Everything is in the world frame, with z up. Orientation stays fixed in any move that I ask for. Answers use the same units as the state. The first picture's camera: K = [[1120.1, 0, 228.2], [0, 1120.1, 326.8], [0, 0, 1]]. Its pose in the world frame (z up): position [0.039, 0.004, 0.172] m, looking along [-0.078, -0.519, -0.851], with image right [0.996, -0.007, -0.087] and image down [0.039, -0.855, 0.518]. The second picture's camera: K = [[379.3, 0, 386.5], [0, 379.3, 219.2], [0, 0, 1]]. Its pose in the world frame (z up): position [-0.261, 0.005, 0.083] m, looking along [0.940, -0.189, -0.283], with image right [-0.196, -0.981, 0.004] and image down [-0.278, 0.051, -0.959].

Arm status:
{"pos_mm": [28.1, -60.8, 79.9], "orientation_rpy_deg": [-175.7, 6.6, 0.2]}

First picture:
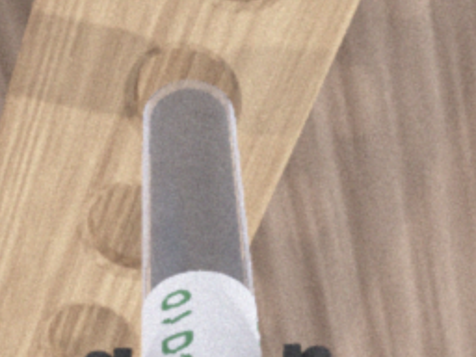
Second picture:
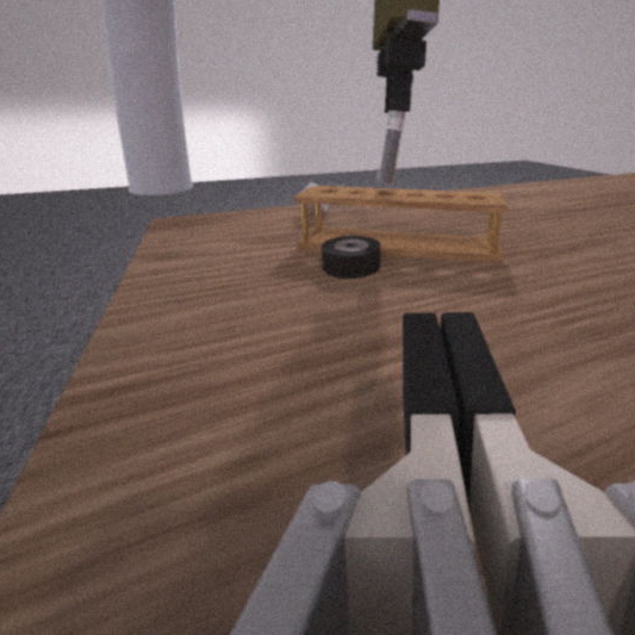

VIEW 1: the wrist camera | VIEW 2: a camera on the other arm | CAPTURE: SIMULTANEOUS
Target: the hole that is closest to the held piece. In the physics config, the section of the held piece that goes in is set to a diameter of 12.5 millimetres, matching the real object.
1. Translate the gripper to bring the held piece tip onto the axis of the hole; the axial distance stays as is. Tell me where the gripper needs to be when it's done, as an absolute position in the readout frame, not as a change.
[26.4, -61.2, 79.9]
